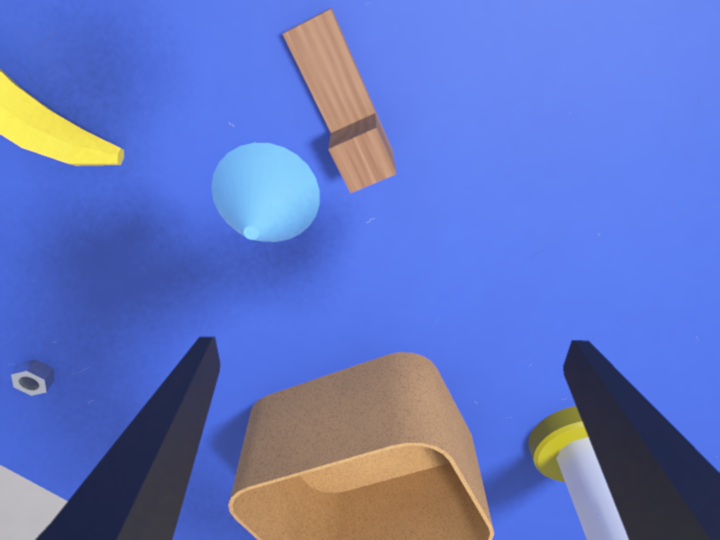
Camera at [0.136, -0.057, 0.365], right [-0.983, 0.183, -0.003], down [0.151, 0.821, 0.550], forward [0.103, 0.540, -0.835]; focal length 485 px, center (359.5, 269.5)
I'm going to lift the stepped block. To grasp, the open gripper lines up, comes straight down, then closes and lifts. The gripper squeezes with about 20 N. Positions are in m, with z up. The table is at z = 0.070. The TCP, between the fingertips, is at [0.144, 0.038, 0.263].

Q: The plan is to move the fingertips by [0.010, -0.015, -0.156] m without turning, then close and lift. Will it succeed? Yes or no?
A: No

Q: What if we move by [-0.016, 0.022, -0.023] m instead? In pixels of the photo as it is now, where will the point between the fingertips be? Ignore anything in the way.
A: [444, 347]

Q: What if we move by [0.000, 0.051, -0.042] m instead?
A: [405, 371]

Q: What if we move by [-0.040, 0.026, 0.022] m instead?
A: [561, 460]

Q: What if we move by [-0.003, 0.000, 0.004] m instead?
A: [403, 360]
